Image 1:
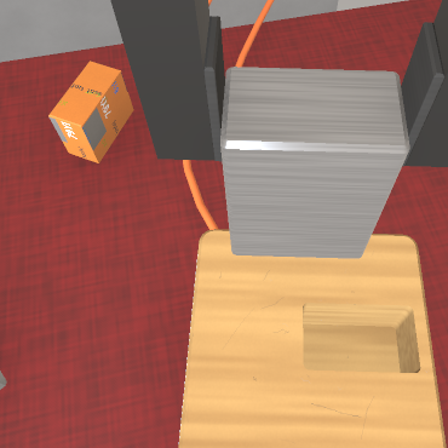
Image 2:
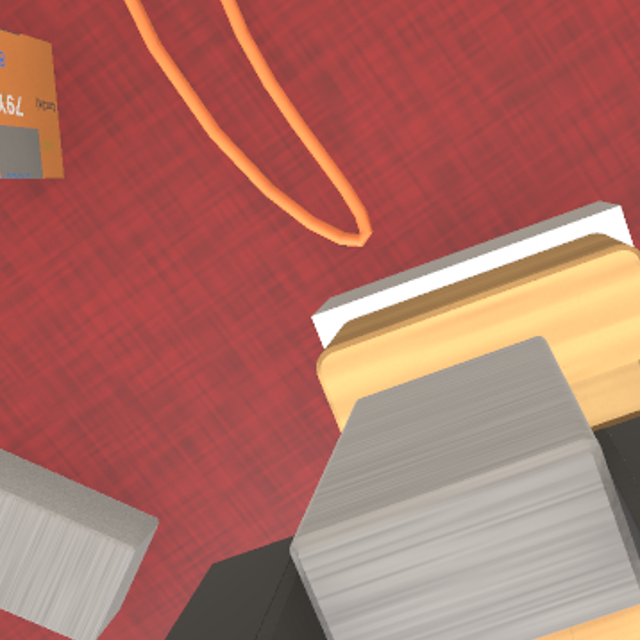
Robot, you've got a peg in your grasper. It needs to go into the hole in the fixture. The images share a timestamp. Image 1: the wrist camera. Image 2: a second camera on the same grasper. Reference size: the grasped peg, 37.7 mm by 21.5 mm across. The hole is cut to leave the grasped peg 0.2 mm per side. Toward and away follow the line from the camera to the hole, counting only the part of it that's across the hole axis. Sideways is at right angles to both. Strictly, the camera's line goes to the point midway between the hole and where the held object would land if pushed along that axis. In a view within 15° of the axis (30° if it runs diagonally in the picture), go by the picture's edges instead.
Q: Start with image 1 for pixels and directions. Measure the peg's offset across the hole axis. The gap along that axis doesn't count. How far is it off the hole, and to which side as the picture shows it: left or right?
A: 30 mm to the left
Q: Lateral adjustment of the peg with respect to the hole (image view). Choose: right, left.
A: Right
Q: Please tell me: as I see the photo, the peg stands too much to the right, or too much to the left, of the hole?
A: Too much to the left
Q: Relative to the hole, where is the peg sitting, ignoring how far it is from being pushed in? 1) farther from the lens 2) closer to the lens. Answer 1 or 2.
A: 1
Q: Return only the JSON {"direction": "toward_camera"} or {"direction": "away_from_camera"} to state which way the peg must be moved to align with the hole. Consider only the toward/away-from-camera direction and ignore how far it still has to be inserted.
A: {"direction": "toward_camera"}
